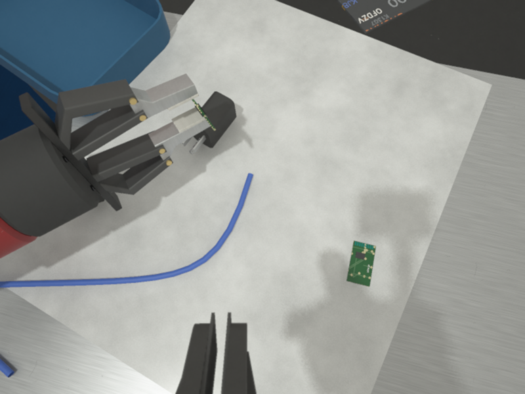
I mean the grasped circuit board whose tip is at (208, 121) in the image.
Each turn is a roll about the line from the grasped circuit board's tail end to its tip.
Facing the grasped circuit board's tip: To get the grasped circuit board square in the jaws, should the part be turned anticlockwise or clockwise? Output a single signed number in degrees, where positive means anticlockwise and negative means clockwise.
-12
